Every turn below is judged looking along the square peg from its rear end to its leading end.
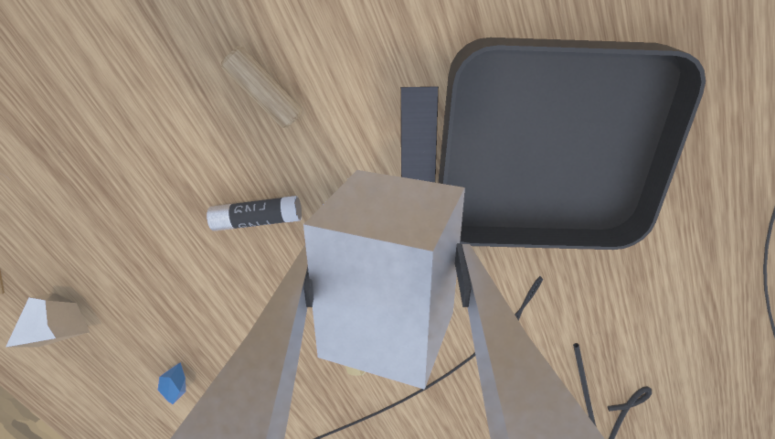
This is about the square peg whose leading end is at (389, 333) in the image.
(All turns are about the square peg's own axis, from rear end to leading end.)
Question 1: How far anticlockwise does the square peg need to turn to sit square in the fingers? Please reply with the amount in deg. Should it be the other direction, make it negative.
20
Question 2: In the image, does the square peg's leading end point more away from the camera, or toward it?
away
